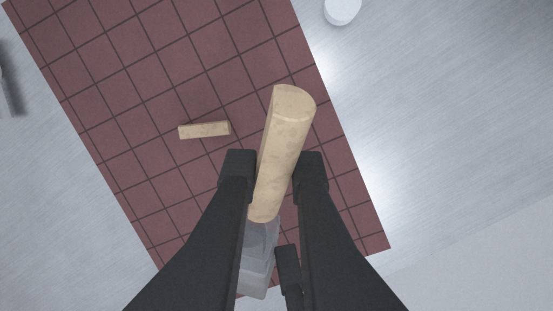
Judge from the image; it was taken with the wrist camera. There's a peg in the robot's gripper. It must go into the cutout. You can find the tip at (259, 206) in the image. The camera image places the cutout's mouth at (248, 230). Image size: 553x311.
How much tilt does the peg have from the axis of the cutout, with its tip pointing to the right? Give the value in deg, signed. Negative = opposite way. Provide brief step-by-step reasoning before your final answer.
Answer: Tip at (259, 206)
50 mm back along its center line: (289, 101)
If it were straight, that would be at (263, 89)
The difference has a component of 25.8 px to the right
At about 3.96 px/mm, that's 25.8 / 3.96 = 6.5 mm
Its back end leans asin(6.5 / 50) = 7° that way, so its tip points to the left
So: -7
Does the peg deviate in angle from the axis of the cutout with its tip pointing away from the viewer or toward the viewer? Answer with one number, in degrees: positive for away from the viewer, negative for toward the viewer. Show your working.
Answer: Tip at (259, 206)
50 mm back along its center line: (289, 101)
If it were straight, that would be at (263, 89)
The difference has a component of 8.7 px toward the viewer
At about 2.26 px/mm, that's 8.7 / 2.26 = 3.8 mm
Its back end leans asin(3.8 / 50) = 4° that way, so its tip points away from the viewer
So: 4
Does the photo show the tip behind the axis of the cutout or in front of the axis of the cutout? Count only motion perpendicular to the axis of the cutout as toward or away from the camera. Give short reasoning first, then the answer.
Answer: Tip at (259, 206), cutout at (248, 230)
Gap along the axis ≈ 22.2 mm
Pushed straight in, it lands at (258, 238)
Its miss has a component of 7.9 px toward the viewer
Scale that way ≈ 2.09 px/mm
Offset = 7.9 / 2.09 = 3.8 mm
So: In front
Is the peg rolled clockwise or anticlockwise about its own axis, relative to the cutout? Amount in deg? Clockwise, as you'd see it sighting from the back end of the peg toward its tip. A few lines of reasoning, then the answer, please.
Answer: Across its tip, its midline runs from (246, 204) to (273, 208)
Matched to the cutout, that would run from (246, 202) to (272, 210)
So it's rolled about 14° anticlockwise
So: 14 degrees anticlockwise
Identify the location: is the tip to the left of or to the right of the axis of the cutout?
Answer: Right
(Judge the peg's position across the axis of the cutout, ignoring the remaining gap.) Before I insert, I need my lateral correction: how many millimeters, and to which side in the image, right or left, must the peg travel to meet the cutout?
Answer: 4.5 mm, left
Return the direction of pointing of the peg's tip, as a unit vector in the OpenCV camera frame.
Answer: [-0.19, 0.64, 0.74]
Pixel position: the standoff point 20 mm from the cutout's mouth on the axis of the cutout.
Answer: (247, 201)
